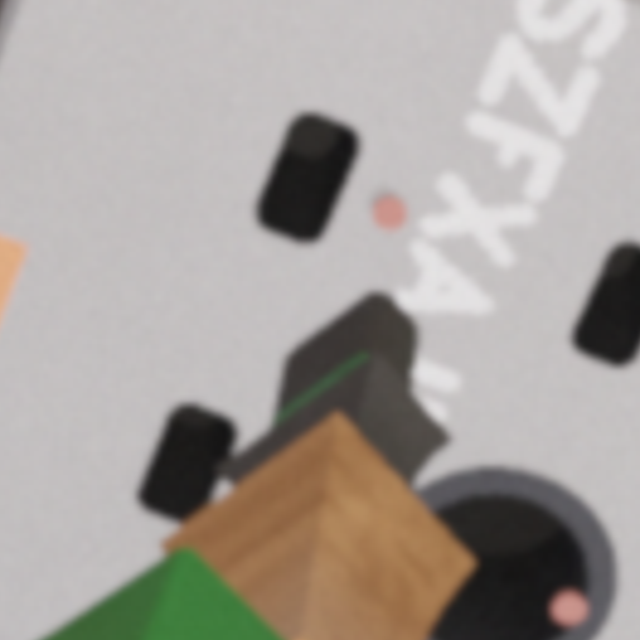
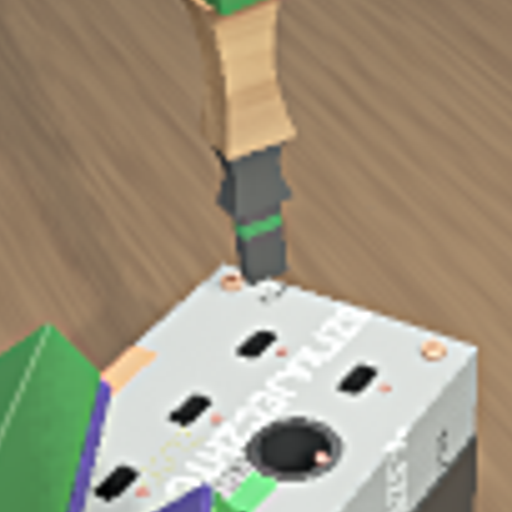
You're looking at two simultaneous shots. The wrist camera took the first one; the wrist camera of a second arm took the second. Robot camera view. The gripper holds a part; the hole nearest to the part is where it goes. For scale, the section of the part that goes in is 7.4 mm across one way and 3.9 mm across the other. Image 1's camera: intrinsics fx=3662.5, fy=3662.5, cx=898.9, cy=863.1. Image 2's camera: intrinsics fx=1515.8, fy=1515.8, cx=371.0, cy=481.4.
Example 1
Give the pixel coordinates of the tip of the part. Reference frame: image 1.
(352, 346)

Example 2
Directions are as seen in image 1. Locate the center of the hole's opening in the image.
(307, 178)

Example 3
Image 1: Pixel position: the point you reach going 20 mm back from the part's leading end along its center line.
(324, 510)

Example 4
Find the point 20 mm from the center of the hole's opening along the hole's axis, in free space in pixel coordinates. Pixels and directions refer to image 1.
(295, 323)

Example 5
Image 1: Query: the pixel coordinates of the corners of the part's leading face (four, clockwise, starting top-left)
(275, 358), (381, 279), (429, 333), (322, 411)

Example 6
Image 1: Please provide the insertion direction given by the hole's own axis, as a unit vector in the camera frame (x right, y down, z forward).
[-0.10, -0.53, 0.84]

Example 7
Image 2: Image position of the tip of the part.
(264, 273)

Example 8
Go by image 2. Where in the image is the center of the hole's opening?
(257, 344)

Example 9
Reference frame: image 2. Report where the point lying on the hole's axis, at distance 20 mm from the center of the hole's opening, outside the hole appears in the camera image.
(249, 243)

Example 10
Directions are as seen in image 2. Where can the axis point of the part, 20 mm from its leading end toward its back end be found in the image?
(250, 161)

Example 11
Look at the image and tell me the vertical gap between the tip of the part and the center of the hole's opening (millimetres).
16.4

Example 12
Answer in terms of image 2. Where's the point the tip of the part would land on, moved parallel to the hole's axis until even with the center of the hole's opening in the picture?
(270, 355)

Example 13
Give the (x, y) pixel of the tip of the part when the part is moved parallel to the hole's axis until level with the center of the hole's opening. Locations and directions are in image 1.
(358, 226)

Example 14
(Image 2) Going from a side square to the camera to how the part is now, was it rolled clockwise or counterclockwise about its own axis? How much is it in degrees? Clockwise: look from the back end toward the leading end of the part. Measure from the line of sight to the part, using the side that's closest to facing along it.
Unclear from this view: probably between 2° clockwise and 42° counterclockwise. I'd look again from closer, or from another side.

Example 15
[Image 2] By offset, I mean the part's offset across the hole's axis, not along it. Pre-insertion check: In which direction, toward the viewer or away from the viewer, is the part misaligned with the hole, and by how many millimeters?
Toward the viewer, 3.4 mm

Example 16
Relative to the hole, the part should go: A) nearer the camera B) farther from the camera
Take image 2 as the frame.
B

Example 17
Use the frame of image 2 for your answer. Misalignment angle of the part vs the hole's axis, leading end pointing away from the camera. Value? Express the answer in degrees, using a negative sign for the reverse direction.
-1

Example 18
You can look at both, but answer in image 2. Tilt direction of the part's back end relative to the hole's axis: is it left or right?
Left

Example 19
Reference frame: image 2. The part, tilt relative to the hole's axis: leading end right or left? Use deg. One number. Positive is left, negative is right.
-2

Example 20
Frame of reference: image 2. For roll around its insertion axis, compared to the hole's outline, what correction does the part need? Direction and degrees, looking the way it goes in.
Counterclockwise 28°
